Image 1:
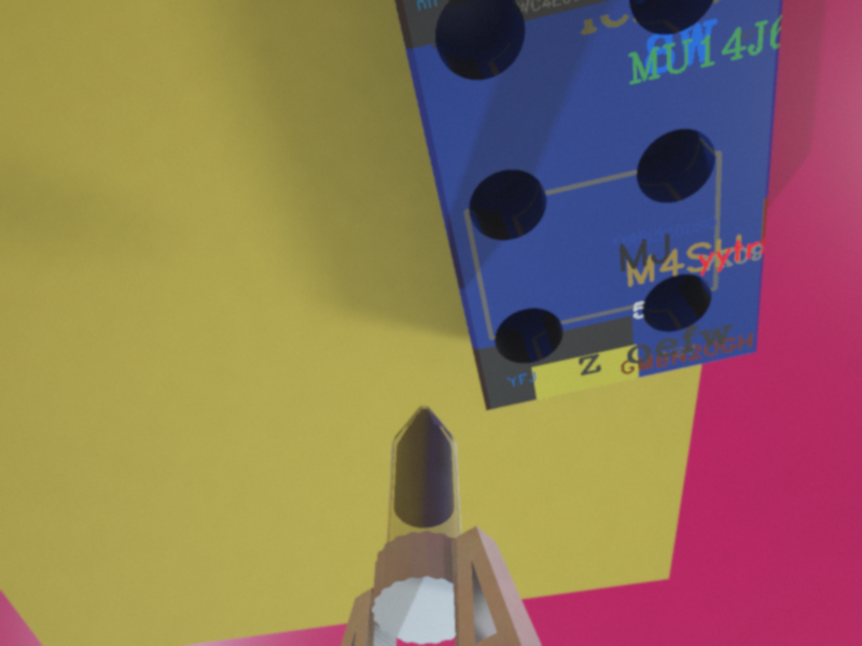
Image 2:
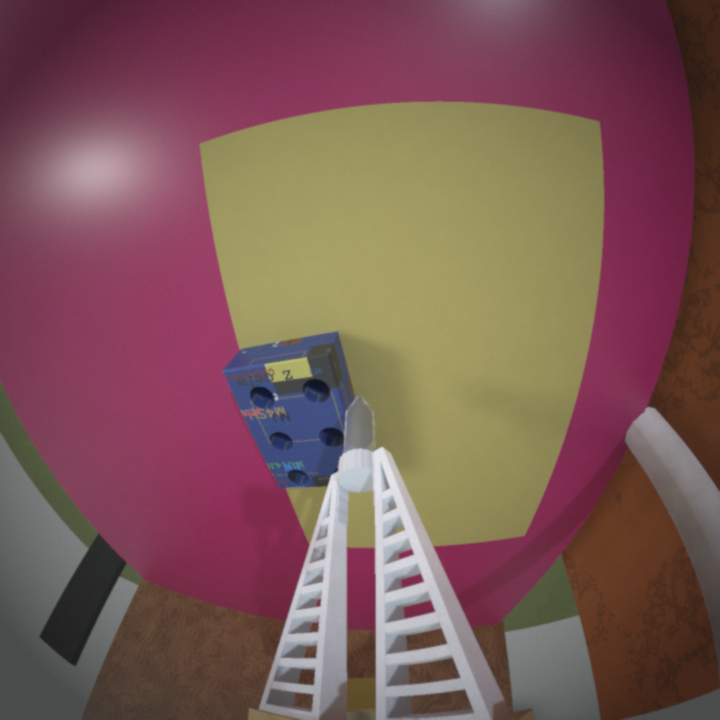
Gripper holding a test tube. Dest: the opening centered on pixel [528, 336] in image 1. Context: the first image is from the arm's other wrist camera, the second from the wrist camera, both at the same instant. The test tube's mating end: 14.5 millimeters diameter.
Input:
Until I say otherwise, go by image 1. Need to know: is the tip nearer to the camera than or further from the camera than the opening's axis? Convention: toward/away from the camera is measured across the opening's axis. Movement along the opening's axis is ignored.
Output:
further
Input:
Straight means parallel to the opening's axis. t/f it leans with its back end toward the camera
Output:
true
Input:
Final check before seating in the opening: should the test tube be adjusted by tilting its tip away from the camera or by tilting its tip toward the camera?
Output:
It should be adjusted by tilting its tip 5.0° toward the camera.
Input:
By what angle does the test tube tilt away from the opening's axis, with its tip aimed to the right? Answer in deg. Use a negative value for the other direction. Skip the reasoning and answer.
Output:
+3.9
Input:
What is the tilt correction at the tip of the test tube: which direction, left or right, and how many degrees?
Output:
Left, 3.9°
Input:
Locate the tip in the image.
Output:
[423, 411]
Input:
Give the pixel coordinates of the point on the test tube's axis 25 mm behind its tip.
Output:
[424, 486]
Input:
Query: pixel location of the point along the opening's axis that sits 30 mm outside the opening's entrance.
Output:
[556, 418]
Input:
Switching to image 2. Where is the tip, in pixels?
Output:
[359, 398]
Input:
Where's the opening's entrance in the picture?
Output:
[316, 391]
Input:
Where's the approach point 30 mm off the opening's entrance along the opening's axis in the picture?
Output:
[305, 421]
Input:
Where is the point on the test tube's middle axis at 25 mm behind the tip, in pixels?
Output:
[359, 430]
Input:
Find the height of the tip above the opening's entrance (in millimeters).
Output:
16.9
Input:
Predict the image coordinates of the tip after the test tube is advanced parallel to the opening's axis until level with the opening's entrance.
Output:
[362, 382]
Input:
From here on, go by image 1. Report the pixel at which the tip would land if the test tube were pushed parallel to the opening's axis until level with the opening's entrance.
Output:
[418, 366]
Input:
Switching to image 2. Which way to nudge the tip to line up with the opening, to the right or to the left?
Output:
left
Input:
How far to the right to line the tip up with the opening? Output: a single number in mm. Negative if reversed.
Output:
-25.2
